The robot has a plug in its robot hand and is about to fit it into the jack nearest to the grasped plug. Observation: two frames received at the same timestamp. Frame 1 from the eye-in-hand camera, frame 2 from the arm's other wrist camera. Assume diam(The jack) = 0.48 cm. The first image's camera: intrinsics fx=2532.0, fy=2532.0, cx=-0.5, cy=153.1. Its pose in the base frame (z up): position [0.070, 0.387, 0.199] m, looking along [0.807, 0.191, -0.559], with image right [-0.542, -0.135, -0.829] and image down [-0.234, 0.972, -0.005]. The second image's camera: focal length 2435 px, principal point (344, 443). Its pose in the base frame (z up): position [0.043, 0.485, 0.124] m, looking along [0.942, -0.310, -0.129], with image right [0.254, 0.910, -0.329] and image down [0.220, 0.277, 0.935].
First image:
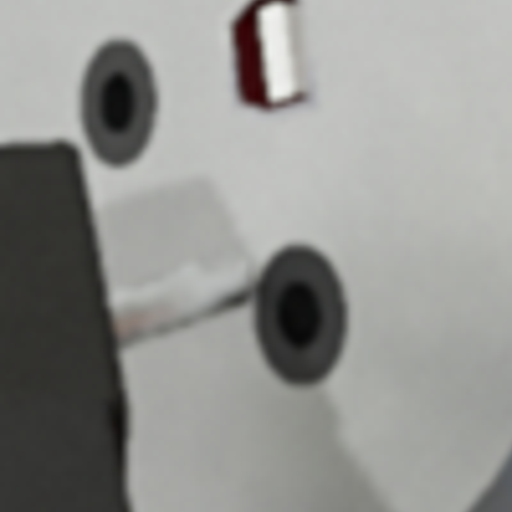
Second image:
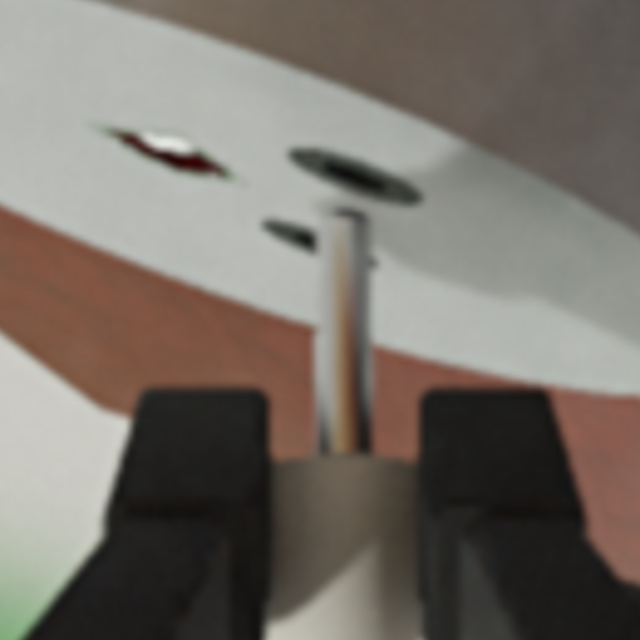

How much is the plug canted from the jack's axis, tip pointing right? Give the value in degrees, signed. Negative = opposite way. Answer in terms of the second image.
-19

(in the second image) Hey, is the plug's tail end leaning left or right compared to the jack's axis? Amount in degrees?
right, 19°

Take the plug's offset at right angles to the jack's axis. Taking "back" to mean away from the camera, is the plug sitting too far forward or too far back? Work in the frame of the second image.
too far back
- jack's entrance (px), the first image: (299, 315)
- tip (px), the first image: (242, 276)
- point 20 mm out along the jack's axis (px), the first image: (63, 324)
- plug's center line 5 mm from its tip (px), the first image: (181, 298)
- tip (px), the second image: (344, 214)
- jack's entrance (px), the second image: (355, 176)
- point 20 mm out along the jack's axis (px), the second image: (258, 446)
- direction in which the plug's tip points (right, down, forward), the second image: [0.00, -0.99, 0.14]
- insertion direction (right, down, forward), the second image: [0.33, -0.94, 0.13]
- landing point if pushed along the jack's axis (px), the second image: (352, 192)
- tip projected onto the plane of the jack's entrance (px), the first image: (260, 275)
